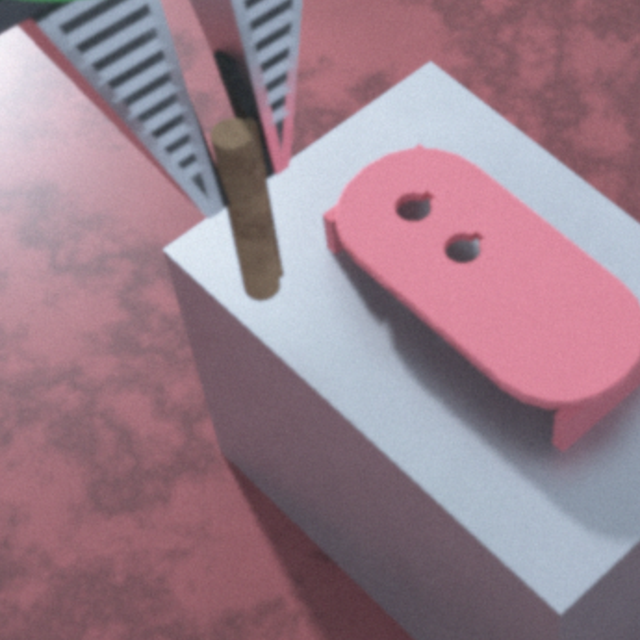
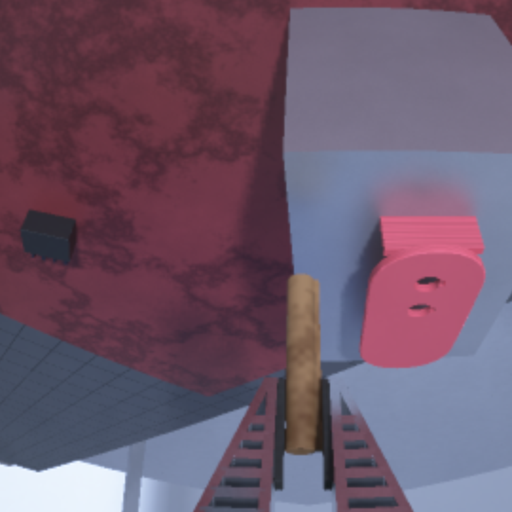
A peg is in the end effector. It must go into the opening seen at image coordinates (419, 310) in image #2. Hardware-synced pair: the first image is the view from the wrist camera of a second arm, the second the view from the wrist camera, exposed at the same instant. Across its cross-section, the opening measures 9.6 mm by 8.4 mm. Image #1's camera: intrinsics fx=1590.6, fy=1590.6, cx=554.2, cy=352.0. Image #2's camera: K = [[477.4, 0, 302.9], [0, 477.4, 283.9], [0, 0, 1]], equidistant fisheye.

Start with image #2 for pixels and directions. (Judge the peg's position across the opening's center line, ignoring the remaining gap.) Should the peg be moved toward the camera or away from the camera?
away from the camera
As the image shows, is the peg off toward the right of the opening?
No
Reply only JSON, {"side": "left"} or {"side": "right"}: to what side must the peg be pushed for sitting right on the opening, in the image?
{"side": "right"}
